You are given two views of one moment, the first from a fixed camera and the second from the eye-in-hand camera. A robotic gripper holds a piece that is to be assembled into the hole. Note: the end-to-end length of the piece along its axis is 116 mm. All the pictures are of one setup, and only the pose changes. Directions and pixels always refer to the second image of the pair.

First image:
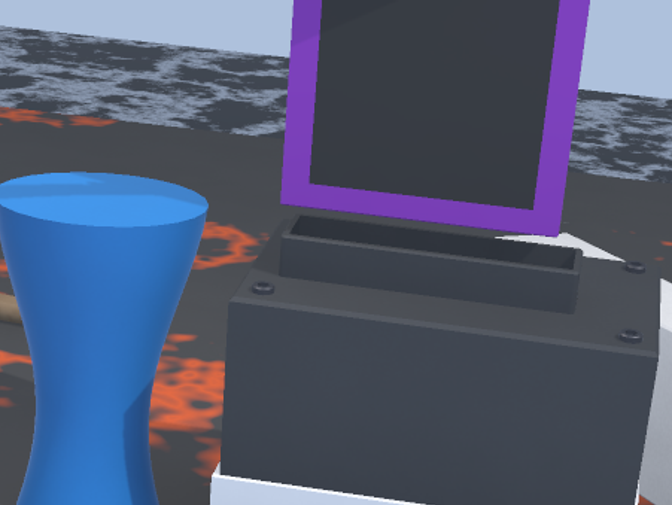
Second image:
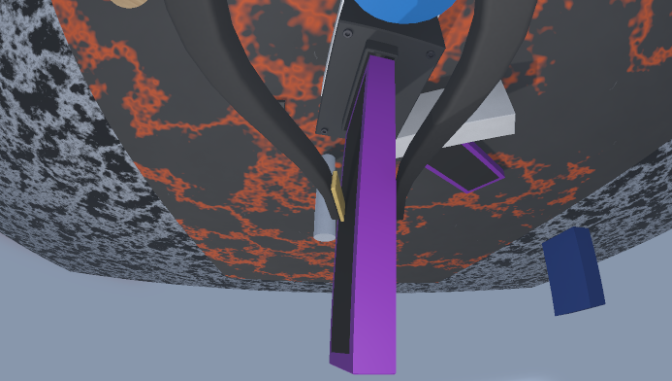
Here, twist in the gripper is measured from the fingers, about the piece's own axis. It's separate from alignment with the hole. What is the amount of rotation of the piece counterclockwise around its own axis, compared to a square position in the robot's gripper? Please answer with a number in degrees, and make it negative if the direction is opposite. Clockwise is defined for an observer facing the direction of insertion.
-16.4
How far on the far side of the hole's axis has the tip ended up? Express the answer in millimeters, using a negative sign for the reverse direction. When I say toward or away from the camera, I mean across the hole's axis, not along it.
-3
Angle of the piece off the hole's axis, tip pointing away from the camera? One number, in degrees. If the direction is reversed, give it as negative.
0.0

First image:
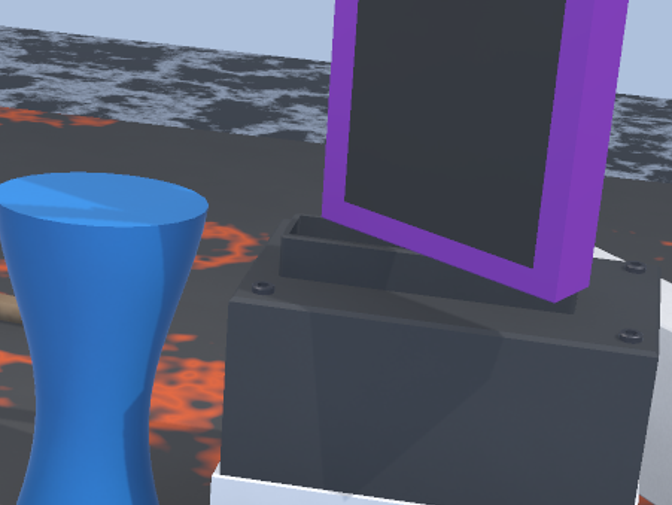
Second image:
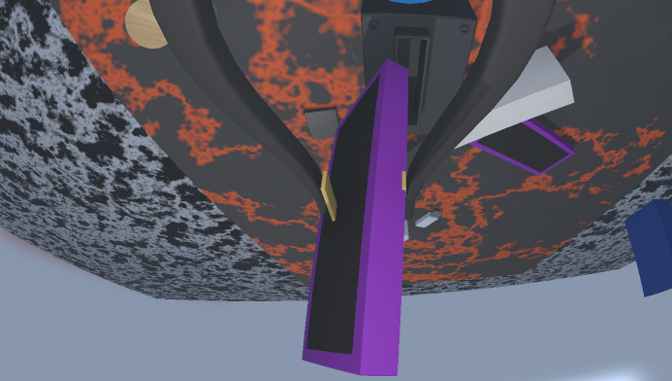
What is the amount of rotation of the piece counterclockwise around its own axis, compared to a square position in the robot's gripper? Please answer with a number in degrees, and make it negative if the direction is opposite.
-30.5
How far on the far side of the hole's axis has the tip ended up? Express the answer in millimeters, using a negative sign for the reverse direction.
5
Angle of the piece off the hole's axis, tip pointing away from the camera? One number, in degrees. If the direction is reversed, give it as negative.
0.2

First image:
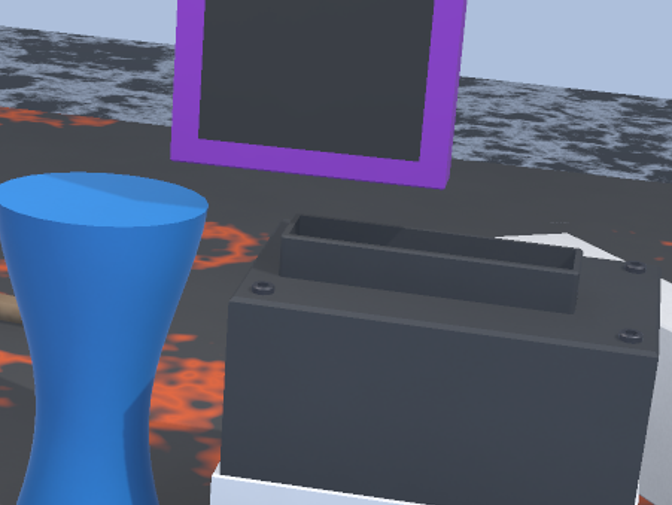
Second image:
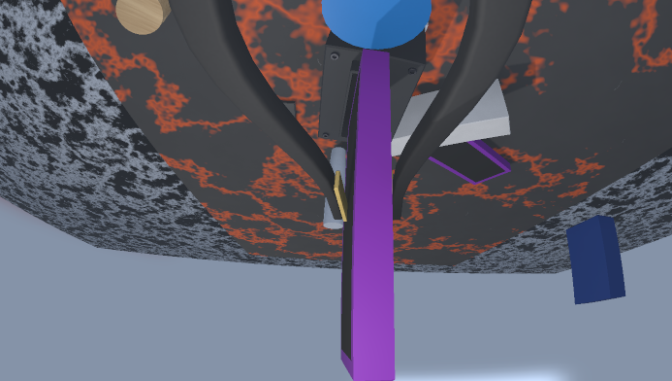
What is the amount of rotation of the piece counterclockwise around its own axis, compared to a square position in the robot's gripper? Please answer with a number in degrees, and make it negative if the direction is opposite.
-11.8
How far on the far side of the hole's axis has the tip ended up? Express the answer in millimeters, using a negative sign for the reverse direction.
-26
